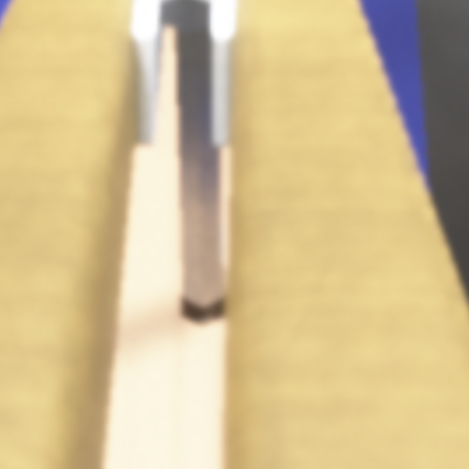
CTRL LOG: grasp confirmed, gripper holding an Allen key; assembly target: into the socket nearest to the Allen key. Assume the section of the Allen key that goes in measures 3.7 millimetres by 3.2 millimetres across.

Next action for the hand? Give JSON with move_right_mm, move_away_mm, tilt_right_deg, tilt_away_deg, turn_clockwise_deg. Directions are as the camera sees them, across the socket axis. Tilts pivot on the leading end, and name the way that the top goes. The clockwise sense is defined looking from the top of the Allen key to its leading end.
{"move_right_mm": 0.0, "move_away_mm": 0.0, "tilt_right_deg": 0, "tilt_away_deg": 0, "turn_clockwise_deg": 0}
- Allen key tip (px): (203, 288)
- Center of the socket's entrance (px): (203, 305)
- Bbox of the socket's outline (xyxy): [179, 284, 226, 326]
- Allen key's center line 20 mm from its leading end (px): (199, 123)
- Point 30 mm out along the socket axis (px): (196, 49)
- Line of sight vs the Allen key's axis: 36 degrees
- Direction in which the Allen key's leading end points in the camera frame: [0.00, 0.71, 0.70]
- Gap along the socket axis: 2 mm
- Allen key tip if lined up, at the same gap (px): (202, 289)
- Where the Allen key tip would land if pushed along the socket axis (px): (203, 304)
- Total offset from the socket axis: 0 mm
